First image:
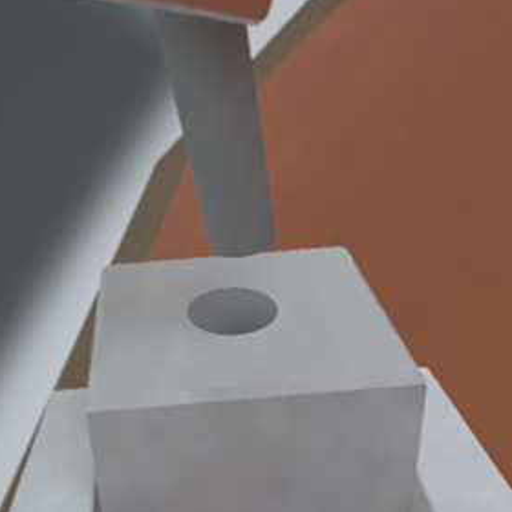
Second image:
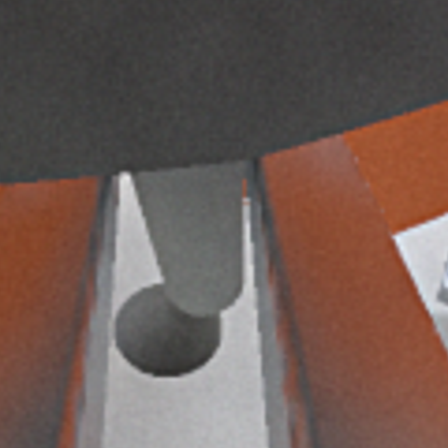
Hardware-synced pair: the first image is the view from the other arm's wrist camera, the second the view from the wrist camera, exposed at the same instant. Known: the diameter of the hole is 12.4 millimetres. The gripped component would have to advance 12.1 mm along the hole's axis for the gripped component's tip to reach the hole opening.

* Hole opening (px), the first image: (232, 309)
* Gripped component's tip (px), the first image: (243, 241)
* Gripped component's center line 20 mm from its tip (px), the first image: (213, 83)
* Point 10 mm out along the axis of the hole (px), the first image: (229, 244)
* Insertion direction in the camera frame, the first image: [0.06, 0.89, 0.45]
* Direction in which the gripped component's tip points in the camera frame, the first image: [0.21, 0.88, 0.44]
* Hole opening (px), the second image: (168, 329)
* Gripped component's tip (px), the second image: (204, 279)
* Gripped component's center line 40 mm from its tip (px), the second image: (172, 74)
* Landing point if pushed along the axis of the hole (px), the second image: (203, 329)
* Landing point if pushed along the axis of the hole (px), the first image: (245, 323)

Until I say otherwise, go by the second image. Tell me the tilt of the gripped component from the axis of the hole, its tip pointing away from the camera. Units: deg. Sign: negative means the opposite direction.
+7

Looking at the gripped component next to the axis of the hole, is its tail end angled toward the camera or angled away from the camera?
Toward

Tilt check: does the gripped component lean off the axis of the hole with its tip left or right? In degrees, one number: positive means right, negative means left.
+4

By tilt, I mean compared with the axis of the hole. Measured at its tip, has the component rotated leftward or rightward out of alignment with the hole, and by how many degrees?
Rightward, 4°

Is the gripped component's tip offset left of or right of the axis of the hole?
Right

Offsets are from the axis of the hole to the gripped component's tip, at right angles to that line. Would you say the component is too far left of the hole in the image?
No
